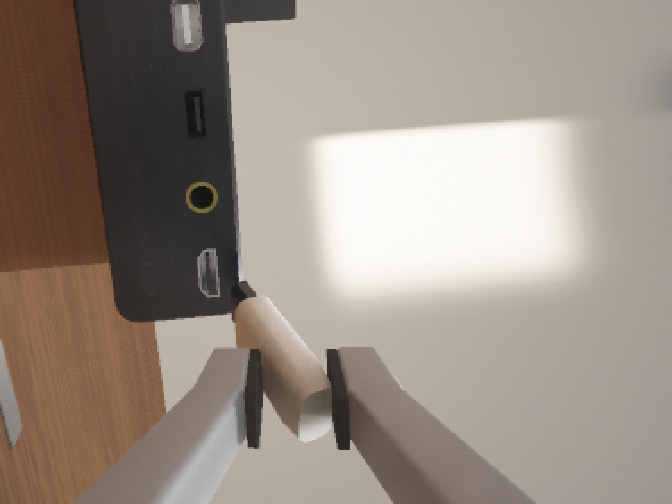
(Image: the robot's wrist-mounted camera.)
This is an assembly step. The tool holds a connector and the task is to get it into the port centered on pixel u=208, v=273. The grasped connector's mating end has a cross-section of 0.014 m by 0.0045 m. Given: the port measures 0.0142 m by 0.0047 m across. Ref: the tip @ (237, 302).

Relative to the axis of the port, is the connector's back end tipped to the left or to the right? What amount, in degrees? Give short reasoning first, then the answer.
Tip at (237, 302)
30 mm back along its center line: (292, 380)
If it were straight, that would be at (249, 368)
The difference has a component of 42.2 px to the right
At about 4.53 px/mm, that's 42.2 / 4.53 = 9.3 mm
Its back end leans asin(9.3 / 30) = 18° that way, so its tip points to the left
Answer: 18° right
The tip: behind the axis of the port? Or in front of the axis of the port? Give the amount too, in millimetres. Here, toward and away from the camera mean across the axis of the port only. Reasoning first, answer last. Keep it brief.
Tip at (237, 302), port at (208, 273)
Gap along the axis ≈ 11.3 mm
Pushed straight in, it lands at (234, 284)
Its miss has a component of 13.7 px away from the viewer
Scale that way ≈ 3.05 px/mm
Offset = 13.7 / 3.05 = 4.5 mm
Answer: 4.5 mm behind
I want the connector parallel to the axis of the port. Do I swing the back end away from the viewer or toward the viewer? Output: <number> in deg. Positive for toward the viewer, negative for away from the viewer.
12
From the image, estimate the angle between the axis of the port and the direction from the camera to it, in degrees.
24
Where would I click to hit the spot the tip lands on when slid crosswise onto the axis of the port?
(209, 290)
